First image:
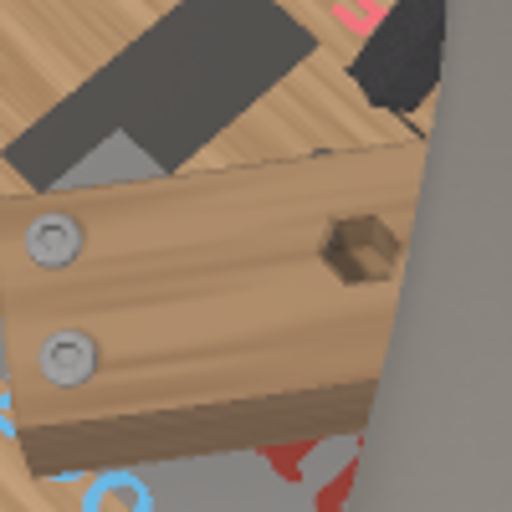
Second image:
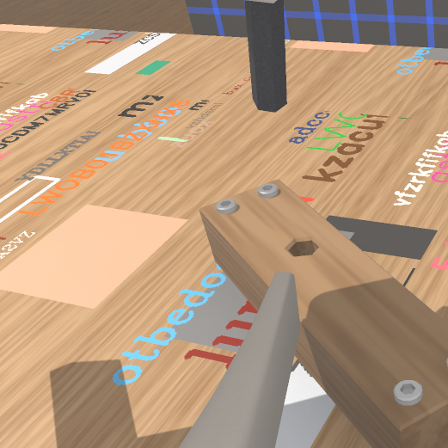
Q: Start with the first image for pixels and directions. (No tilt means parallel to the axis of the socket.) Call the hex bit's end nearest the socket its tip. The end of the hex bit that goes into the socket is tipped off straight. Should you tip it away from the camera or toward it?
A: away

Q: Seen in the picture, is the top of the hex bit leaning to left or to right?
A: right

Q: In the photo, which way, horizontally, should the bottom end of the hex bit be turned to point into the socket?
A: Right

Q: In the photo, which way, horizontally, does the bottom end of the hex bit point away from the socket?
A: Left

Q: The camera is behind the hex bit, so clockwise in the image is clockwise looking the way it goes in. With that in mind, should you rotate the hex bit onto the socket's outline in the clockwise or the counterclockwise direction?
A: Rotate it in the counterclockwise direction.

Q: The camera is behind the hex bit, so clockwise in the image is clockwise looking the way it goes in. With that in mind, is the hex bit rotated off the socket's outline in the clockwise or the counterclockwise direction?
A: It's rotated off in the clockwise direction.

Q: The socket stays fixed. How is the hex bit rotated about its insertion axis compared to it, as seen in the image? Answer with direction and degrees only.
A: clockwise 9 degrees
